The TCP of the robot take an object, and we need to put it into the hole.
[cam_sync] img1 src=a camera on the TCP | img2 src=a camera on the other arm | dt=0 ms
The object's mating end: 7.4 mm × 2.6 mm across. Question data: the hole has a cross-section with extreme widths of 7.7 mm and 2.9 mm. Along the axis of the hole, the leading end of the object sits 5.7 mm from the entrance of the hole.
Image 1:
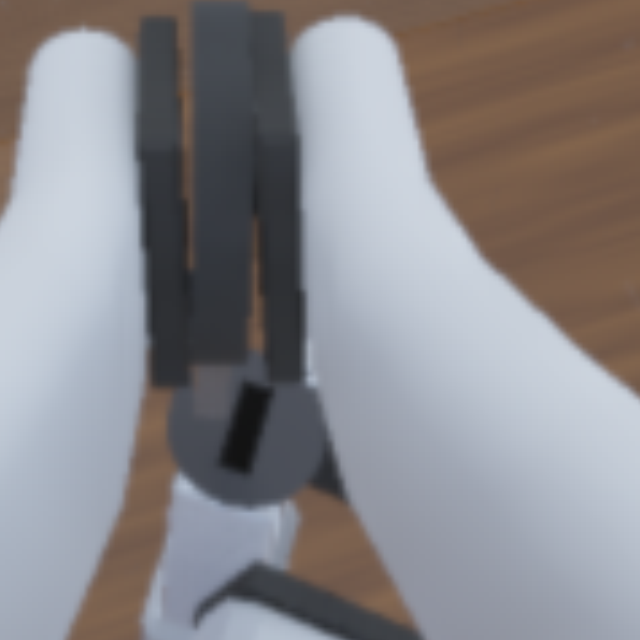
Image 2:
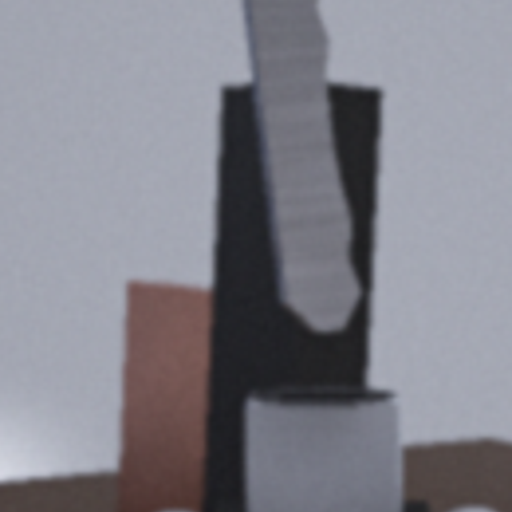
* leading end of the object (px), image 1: [210, 381]
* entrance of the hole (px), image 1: [246, 427]
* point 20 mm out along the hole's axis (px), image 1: [263, 325]
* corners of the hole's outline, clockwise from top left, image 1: [242, 378], [275, 389], [249, 477], [216, 466]
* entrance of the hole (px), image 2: [323, 396]
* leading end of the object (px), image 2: [326, 329]
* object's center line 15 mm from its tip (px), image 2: [306, 168]
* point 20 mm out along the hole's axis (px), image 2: [321, 174]
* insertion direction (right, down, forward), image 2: [0.01, 1.00, 0.04]
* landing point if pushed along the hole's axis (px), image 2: [327, 391]
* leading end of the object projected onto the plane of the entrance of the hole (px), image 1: [206, 409]
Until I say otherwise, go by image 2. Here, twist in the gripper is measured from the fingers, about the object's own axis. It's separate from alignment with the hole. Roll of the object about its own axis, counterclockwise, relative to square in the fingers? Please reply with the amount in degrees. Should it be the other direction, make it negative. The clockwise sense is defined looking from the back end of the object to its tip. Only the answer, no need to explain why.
-2
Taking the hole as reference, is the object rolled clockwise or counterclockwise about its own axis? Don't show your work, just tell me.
counterclockwise
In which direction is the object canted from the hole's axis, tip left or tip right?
right
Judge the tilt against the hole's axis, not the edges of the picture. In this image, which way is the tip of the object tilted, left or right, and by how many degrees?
Right, 7 degrees
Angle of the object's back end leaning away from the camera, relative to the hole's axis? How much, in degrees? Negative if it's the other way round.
0
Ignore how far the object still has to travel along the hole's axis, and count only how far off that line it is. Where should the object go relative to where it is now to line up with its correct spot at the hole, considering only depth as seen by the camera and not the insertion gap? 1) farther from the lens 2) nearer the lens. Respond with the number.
2
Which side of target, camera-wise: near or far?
Far.
